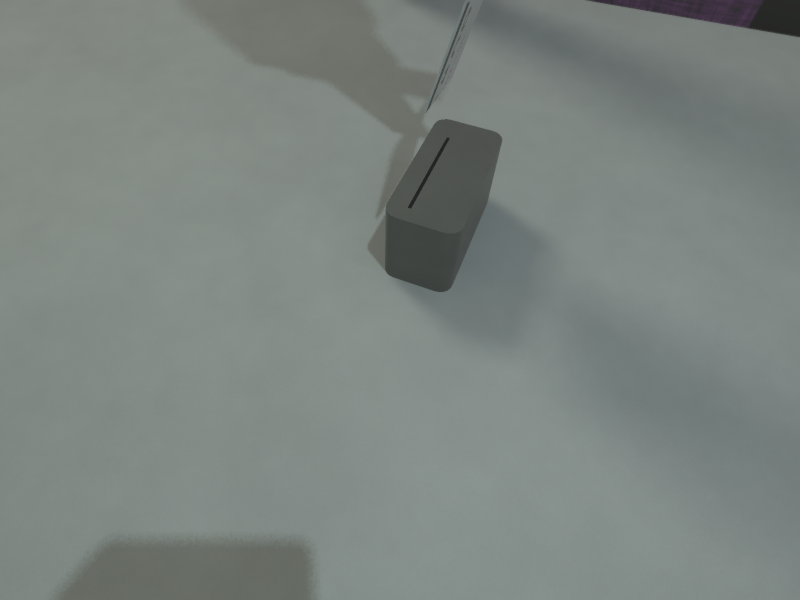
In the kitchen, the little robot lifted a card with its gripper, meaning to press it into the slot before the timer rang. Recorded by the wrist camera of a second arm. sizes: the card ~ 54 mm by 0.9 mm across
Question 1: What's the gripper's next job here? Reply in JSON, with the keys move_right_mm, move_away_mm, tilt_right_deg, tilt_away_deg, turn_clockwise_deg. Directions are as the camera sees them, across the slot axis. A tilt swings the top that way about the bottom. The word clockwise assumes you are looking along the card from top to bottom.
{"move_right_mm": -0.4, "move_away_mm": -1.7, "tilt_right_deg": -15, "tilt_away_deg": -13, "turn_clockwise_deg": 3}
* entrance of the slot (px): (430, 170)
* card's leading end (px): (439, 93)
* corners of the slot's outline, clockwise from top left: (446, 138), (449, 138), (411, 207), (408, 206)
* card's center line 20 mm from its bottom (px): (458, 42)
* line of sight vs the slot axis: 50.6°
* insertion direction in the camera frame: [-0.04, 0.58, 0.81]
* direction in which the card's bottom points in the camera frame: [-0.32, 0.69, 0.65]

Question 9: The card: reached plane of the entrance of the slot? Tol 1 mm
no
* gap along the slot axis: 39 mm
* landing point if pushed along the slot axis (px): (431, 168)
